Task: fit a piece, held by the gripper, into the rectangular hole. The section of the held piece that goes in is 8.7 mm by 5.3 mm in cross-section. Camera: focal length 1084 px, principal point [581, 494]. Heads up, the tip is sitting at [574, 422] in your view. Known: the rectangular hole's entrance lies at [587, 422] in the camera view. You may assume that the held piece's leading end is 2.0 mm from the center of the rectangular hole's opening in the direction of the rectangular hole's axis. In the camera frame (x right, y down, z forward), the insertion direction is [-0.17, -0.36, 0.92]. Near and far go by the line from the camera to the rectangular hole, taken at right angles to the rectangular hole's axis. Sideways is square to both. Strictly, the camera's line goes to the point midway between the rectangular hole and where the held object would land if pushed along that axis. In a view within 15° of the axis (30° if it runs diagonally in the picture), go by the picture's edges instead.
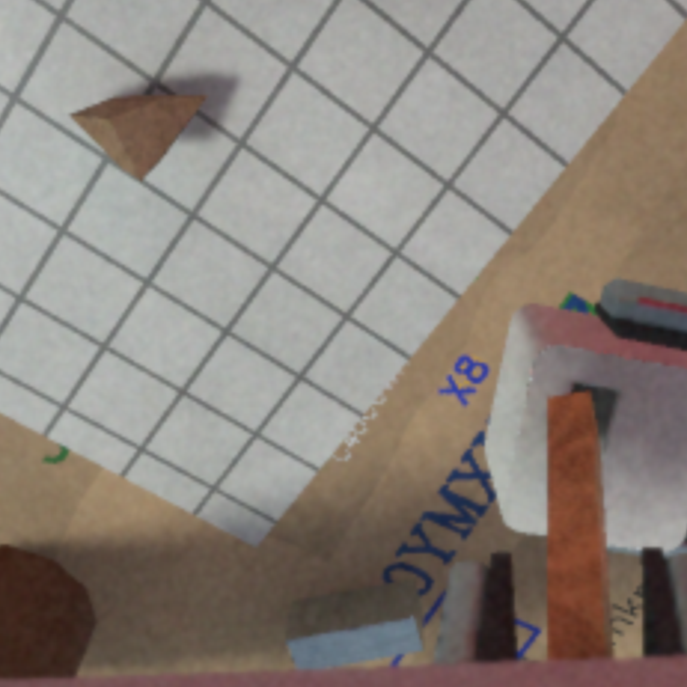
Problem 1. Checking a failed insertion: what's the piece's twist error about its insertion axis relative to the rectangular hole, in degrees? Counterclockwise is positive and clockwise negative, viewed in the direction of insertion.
24°

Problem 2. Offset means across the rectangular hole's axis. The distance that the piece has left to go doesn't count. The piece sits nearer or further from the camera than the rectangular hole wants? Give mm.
Nearer, 1.6 mm.

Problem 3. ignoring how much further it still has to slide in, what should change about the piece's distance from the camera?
make it farther

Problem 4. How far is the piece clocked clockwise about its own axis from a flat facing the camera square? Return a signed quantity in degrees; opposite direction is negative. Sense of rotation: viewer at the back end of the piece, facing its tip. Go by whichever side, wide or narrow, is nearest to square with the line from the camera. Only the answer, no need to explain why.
-7

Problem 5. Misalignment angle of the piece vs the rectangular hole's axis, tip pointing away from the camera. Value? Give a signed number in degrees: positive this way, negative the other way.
-14

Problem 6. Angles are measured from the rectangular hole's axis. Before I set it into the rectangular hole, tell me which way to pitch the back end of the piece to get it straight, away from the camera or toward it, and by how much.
Toward the camera by 14°

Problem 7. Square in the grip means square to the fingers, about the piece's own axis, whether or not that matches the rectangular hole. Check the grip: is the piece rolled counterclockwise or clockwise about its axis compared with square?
Counterclockwise

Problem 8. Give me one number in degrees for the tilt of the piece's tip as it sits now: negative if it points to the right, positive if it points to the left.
-16°

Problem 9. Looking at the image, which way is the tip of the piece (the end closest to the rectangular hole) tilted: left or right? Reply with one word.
right

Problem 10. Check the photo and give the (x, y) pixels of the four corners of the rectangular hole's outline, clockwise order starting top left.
[573, 383], [618, 391], [601, 459], [557, 452]

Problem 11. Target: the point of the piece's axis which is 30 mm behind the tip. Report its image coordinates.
[580, 602]

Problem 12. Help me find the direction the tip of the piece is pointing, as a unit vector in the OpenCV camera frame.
[-0.03, -0.66, 0.75]

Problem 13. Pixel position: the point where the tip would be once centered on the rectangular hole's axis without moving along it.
[590, 427]

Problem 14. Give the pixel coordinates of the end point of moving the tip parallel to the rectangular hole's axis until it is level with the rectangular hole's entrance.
[571, 417]
